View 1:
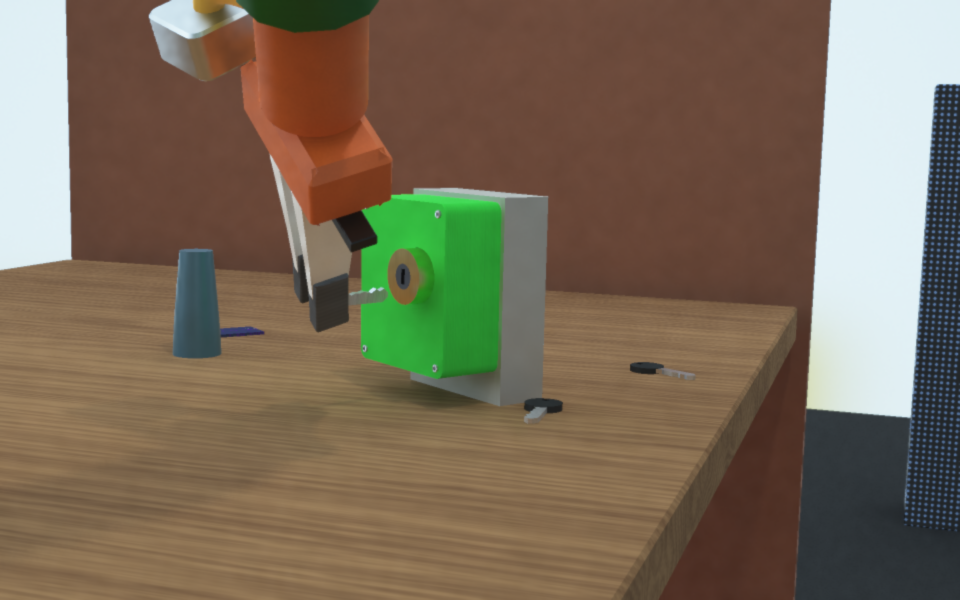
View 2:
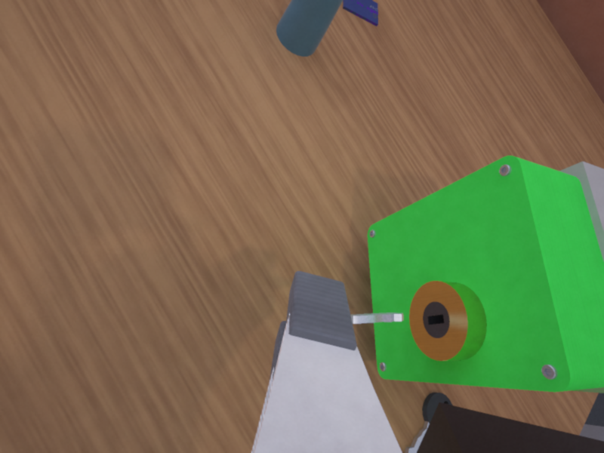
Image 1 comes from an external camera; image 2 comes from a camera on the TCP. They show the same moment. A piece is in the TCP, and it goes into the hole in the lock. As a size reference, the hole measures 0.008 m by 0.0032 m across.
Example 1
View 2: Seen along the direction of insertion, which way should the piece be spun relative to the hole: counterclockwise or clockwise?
It should be spun counterclockwise.

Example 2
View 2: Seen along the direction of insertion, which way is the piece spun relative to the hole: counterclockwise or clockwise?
It's spun clockwise.

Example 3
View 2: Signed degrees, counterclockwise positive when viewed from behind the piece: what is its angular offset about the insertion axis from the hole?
-9.7

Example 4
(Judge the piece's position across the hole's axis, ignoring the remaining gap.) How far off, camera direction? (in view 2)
8.8 mm too far from the camera.

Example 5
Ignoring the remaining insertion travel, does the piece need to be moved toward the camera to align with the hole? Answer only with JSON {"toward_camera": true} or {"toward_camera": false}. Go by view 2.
{"toward_camera": true}

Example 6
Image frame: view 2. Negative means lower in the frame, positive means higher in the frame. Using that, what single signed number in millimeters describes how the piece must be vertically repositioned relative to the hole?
-0.8 mm

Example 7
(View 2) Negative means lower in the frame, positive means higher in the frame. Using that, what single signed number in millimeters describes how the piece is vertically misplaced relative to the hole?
+0.8 mm

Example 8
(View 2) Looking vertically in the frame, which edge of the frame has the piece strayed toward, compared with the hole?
The top edge

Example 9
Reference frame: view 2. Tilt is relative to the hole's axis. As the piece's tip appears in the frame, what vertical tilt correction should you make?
Tip tilted down

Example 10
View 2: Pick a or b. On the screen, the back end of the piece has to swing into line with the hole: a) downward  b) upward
b

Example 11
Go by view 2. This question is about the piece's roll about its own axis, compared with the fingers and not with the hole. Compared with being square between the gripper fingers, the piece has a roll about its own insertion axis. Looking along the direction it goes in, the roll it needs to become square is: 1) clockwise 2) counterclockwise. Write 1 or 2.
1

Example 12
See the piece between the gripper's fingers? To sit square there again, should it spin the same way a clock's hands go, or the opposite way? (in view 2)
It should spin the same way as a clock's hands, by 29.2°.

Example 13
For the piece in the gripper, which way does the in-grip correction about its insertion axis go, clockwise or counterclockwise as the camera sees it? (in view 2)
clockwise
